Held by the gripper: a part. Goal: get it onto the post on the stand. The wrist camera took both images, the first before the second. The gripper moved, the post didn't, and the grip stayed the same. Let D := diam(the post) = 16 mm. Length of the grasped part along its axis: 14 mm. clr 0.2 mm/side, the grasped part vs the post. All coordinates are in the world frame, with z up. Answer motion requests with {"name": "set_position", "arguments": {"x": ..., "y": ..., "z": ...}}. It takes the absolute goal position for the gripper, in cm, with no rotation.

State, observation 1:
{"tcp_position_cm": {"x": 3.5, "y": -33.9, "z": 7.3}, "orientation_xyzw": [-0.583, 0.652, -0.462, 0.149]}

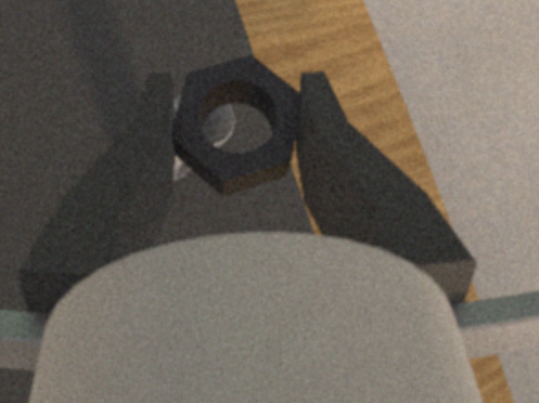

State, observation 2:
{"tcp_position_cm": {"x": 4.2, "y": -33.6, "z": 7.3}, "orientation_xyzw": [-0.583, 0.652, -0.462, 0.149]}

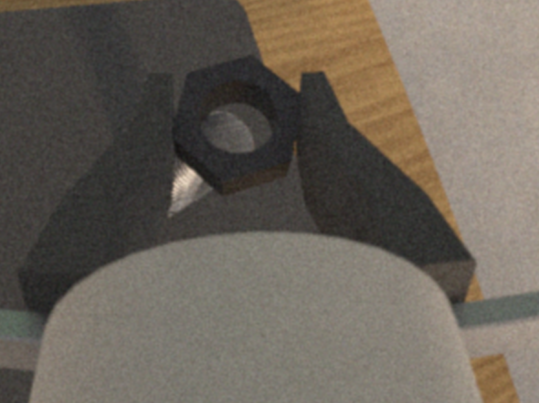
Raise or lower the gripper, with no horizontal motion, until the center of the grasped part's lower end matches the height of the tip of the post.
{"name": "set_position", "arguments": {"x": 4.2, "y": -33.6, "z": 6.7}}

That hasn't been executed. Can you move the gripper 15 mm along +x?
{"name": "set_position", "arguments": {"x": 5.7, "y": -33.6, "z": 7.3}}

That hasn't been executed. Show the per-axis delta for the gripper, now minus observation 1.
{"x": 0.7, "y": 0.3, "z": 0.0}
